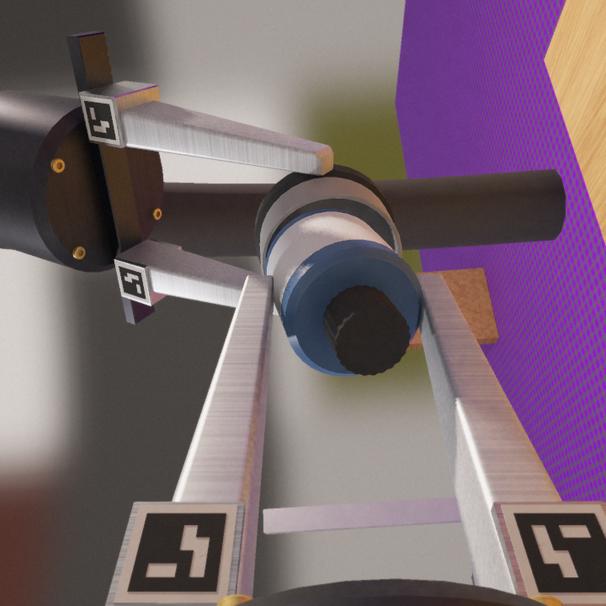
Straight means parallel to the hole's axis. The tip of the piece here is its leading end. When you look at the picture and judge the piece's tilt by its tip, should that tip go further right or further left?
The tip should go further right.

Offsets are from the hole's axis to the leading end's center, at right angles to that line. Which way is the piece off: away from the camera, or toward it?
toward

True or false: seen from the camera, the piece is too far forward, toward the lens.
True

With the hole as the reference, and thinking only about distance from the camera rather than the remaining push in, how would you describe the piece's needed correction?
Further from the camera

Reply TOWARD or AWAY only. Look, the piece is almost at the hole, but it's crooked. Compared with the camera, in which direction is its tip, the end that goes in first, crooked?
AWAY

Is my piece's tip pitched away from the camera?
Yes.

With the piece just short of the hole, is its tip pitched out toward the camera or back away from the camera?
Back away from the camera

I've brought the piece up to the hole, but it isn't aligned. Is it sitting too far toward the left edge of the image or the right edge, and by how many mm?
The left edge, 2.9 mm
